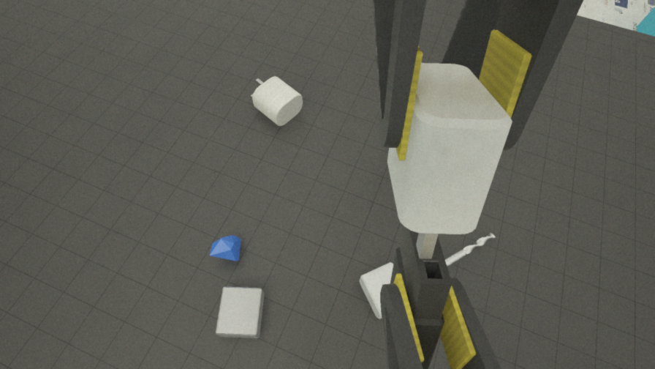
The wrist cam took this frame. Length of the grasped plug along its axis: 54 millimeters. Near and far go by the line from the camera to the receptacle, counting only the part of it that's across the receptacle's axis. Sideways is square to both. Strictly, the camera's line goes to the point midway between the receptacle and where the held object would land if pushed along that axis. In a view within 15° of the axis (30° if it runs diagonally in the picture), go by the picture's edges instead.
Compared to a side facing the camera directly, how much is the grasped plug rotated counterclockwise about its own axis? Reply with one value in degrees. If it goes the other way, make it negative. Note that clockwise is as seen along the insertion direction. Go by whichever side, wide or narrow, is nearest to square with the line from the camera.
18
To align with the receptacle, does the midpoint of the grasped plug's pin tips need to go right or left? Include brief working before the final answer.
Leading end at (417, 230), receptacle at (426, 245)
Gap along the axis ≈ 2.1 mm
Pushed straight in, it lands at (416, 234)
Its miss has a component of 12.0 px left
Scale that way ≈ 2.9 px/mm
Offset = 12.0 / 2.9 = 4.1 mm
Answer: Right
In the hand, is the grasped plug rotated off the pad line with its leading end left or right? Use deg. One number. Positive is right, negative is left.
0
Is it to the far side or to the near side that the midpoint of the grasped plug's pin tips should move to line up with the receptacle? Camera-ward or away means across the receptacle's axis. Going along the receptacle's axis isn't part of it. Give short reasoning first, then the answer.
Leading end at (417, 230), receptacle at (426, 245)
Gap along the axis ≈ 2.1 mm
Pushed straight in, it lands at (416, 234)
Its miss has a component of 7.9 px to the far side
Scale that way ≈ 1.89 px/mm
Offset = 7.9 / 1.89 = 4.2 mm
Answer: Near side
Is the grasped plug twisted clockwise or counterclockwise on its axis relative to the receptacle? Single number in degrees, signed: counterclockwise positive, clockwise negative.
0
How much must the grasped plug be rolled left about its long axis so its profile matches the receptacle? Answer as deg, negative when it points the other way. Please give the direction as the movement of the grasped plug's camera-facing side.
0
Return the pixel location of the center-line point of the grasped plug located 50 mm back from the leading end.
(446, 99)
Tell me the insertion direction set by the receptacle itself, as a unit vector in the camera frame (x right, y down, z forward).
[-0.01, 0.81, 0.59]
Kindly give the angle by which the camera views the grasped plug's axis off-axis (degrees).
49°
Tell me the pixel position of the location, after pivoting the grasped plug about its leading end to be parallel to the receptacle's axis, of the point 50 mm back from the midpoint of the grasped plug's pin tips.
(445, 99)
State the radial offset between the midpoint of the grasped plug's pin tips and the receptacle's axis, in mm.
5.9 mm
